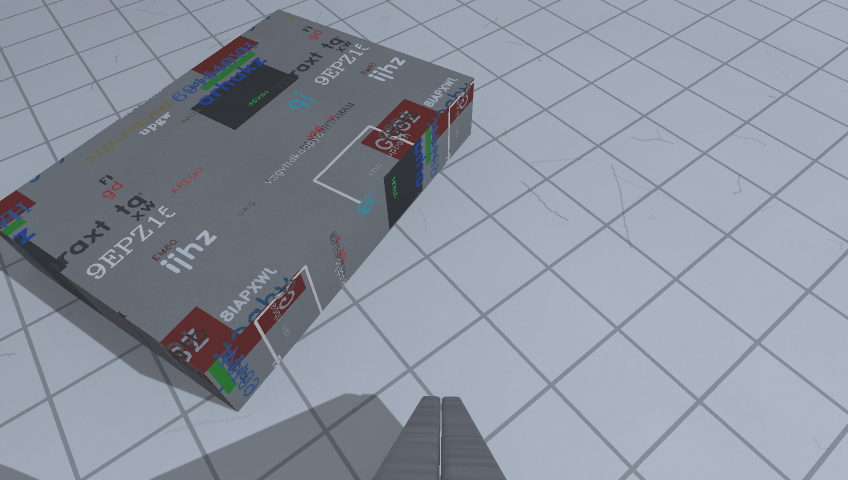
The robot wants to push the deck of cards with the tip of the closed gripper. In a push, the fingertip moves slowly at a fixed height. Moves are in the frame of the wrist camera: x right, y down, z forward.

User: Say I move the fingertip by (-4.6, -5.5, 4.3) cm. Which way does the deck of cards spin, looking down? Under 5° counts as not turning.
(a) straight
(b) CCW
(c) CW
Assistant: a

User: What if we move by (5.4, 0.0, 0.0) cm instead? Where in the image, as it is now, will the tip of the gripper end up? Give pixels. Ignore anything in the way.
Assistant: (735, 425)

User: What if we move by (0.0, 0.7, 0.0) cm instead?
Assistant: (440, 463)
